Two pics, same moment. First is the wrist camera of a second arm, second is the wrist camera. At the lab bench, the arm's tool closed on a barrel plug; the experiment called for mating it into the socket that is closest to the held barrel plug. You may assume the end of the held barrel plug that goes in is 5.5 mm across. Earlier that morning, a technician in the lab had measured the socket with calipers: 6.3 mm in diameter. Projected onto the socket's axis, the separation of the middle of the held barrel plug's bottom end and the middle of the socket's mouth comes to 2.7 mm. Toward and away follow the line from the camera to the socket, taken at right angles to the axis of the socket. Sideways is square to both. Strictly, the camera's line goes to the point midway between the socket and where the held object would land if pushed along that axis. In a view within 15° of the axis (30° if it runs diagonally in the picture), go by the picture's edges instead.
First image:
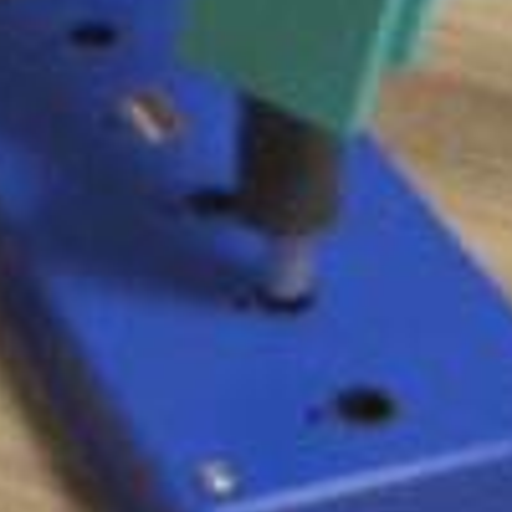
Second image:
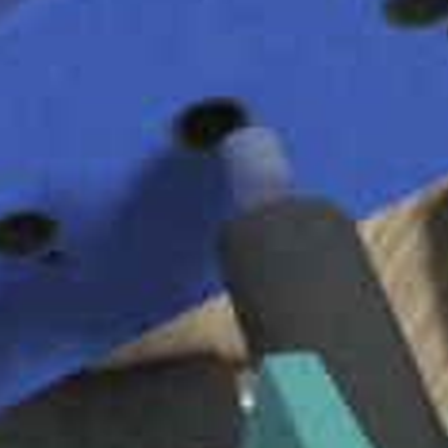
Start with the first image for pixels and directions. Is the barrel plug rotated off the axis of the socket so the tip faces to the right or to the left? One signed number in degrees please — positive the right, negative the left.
0

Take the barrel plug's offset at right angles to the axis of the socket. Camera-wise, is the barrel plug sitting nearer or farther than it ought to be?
nearer

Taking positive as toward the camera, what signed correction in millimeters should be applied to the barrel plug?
-2.4 mm

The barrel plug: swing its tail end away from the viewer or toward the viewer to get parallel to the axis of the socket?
toward

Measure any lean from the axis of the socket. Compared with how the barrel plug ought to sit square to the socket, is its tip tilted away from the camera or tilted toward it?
Toward it

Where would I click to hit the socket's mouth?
(284, 298)

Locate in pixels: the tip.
(284, 290)

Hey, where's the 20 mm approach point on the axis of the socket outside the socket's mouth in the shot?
(289, 156)

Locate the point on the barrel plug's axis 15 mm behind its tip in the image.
(288, 180)

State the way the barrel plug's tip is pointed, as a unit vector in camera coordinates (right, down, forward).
[-0.01, 0.90, 0.43]

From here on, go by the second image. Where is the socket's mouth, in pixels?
(209, 123)

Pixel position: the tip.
(244, 139)

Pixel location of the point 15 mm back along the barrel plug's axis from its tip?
(298, 278)

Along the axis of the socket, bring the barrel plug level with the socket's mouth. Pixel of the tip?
(234, 117)

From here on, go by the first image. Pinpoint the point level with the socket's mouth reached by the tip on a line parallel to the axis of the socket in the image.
(284, 309)

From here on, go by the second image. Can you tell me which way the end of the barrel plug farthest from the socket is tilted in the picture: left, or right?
Left

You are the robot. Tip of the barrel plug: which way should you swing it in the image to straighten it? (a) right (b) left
b
